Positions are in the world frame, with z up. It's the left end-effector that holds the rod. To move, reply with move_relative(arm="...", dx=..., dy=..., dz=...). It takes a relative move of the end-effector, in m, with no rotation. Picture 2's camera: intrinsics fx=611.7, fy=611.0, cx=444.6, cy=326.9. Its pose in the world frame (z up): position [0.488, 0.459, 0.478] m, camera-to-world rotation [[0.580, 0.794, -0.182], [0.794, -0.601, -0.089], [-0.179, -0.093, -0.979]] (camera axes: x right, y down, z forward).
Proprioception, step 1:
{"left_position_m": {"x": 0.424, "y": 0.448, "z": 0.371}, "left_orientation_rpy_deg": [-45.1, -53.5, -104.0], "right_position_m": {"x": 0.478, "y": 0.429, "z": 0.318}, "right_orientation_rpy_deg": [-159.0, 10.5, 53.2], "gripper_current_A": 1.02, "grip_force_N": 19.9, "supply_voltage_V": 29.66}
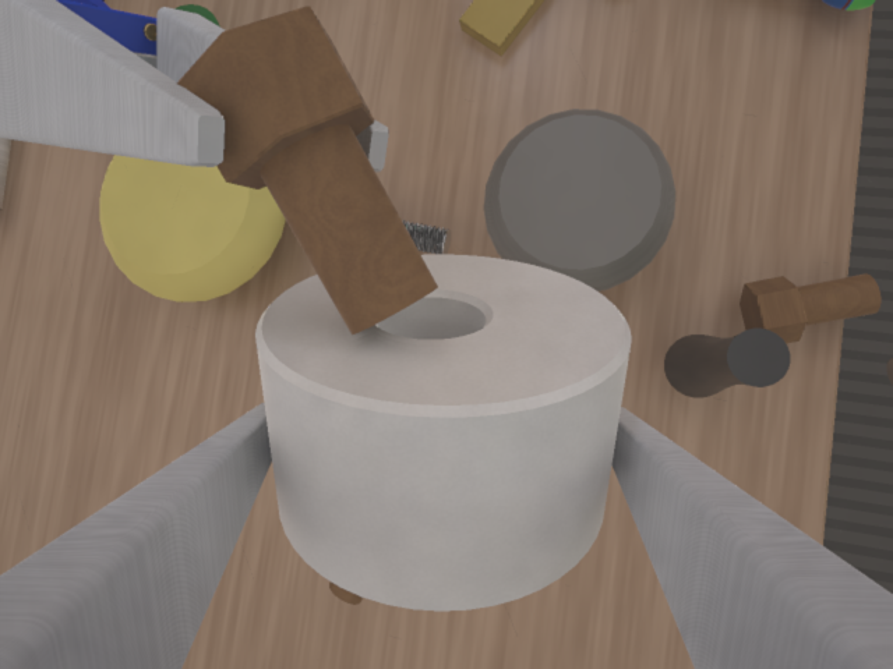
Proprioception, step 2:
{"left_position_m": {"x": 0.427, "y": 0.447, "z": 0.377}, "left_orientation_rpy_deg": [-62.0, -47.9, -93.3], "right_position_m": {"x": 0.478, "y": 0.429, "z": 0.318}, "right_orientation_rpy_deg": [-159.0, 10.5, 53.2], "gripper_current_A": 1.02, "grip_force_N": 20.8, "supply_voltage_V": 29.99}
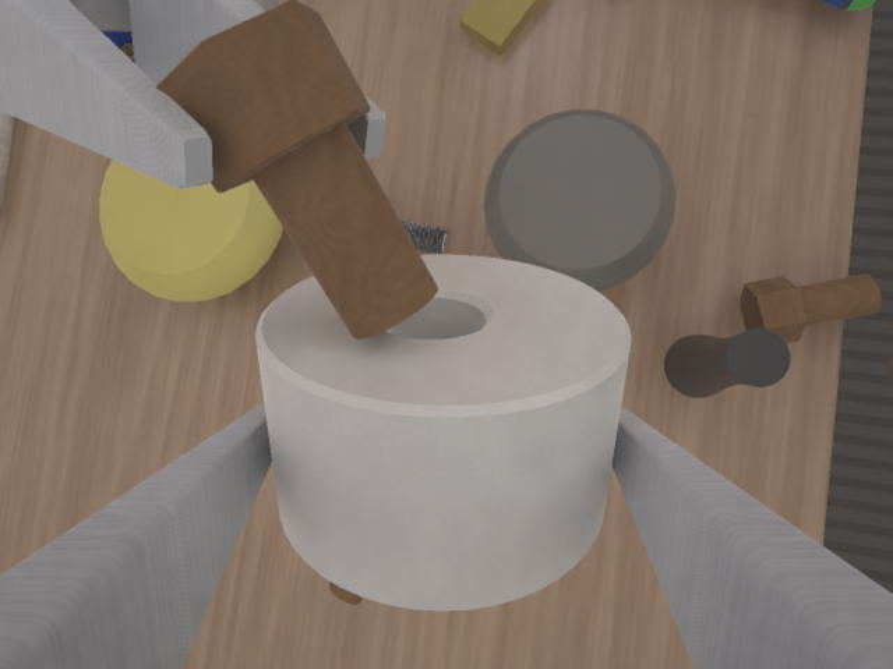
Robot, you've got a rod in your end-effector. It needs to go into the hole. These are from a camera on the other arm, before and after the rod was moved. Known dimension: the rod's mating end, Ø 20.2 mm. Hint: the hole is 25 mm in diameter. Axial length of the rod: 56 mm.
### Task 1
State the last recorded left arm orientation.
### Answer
[-62.0, -47.9, -93.3]
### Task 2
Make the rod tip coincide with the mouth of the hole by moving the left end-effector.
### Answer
move_relative(arm="left", dx=0.002, dy=0.005, dz=-0.015)
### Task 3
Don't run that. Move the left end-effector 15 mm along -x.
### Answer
move_relative(arm="left", dx=-0.015, dy=0.000, dz=0.000)
